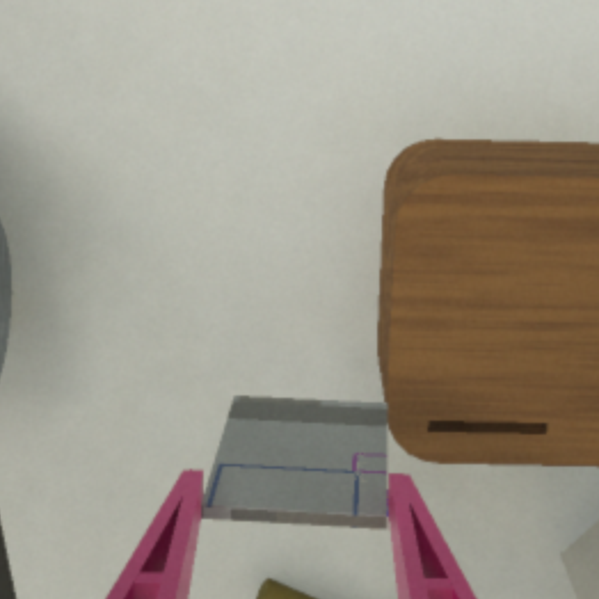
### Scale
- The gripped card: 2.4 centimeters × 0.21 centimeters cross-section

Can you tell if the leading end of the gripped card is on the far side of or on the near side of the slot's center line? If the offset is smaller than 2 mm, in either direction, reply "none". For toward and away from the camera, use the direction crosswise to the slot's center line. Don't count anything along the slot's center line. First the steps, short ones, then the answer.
Leading end at (310,404), slot at (487,427)
Gap along the axis ≈ 44.7 mm
Pushed straight in, it lands at (310,302)
Its miss has a component of 155.8 px to the near side
Scale that way ≈ 4.58 px/mm
Offset = 155.8 / 4.58 = 34.0 mm
So: Near side
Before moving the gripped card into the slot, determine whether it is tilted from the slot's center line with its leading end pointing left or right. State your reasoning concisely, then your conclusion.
Leading end at (310,404)
30 mm back along its center line: (295,509)
If it were straight, that would be at (310,509)
The difference has a component of 15.0 px left
At about 7.68 px/mm, that's 15.0 / 7.68 = 2.0 mm
Its back end leans asin(2.0 / 30) = 4° that way, so its leading end points right
So: Right
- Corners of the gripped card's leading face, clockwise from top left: (234,394), (386,402), (386,414), (234,406)
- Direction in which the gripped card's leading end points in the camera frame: [0.06, -0.25, 0.97]
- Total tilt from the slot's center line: 4°
